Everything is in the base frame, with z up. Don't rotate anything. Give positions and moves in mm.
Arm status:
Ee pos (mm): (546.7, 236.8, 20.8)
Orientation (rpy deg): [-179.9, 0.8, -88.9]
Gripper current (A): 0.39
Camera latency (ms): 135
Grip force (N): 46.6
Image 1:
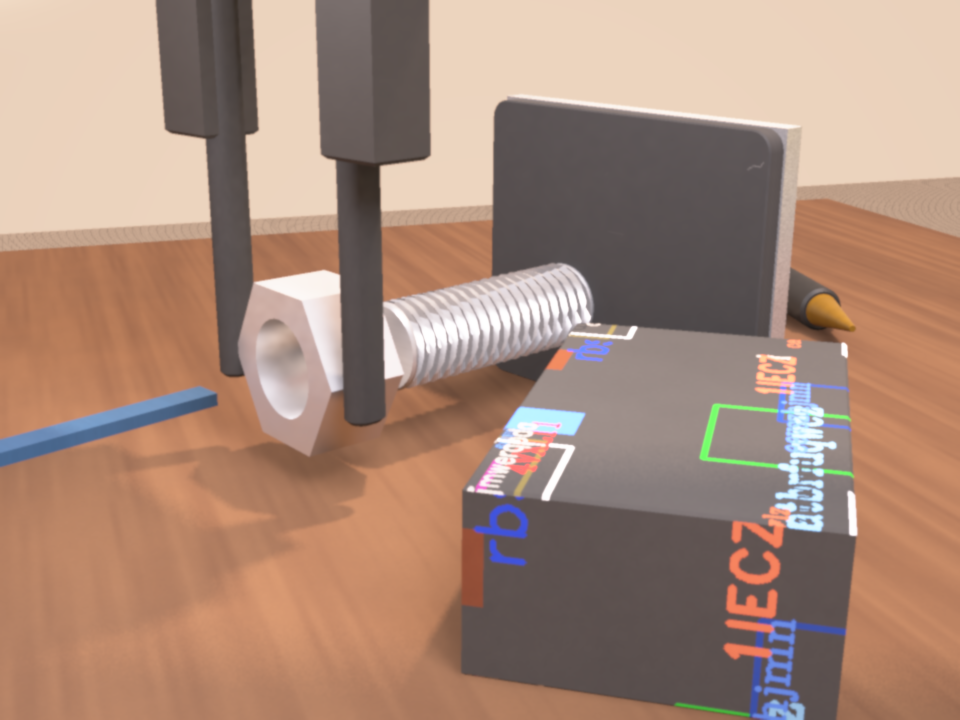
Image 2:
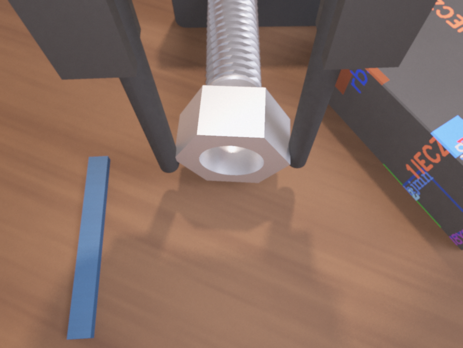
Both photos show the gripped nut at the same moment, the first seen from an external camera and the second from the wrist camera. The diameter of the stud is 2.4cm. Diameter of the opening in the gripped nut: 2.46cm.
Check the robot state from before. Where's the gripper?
(546.7, 236.8, 20.8)
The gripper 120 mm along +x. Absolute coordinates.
(666.7, 236.8, 20.8)
